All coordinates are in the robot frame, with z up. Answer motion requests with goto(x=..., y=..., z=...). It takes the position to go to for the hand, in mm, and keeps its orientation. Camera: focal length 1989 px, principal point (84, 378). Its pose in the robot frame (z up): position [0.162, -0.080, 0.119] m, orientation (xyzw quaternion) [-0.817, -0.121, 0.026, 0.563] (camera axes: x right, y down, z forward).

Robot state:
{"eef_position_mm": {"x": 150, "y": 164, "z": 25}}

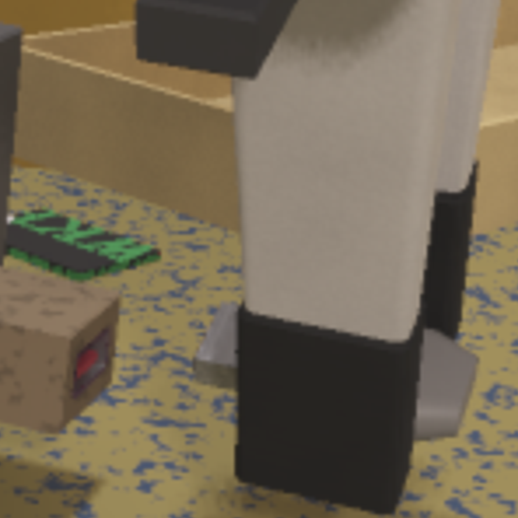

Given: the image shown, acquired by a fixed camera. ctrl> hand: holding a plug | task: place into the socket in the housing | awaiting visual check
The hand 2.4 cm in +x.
goto(x=174, y=164, z=25)
